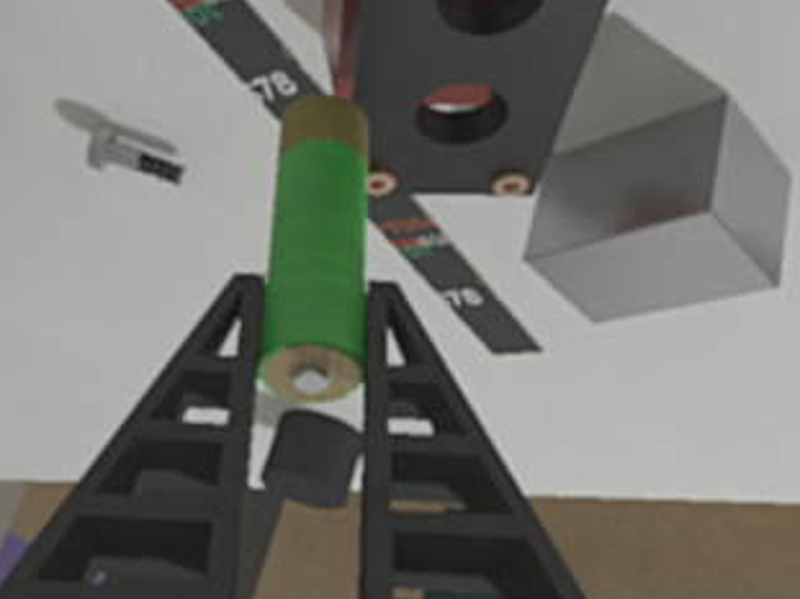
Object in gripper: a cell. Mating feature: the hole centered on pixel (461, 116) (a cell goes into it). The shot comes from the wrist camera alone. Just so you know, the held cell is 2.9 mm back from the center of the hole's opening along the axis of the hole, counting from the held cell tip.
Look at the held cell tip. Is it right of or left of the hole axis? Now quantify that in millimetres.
Left, 22 mm

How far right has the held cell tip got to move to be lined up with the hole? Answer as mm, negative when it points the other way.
22

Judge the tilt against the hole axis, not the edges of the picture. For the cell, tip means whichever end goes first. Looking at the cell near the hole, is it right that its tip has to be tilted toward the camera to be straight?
Yes

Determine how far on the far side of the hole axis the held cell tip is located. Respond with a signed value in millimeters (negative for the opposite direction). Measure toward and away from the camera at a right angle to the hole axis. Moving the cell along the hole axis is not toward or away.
-3

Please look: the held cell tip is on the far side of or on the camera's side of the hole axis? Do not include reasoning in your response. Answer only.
Camera's side

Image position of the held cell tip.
(324, 127)

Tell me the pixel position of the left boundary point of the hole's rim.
(414, 119)

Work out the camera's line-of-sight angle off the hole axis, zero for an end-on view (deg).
51 degrees

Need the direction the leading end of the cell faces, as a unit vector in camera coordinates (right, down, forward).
[0.04, -0.81, 0.59]

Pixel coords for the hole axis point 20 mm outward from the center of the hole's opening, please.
(468, 218)

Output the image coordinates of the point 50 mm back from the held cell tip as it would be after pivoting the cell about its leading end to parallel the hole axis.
(324, 411)
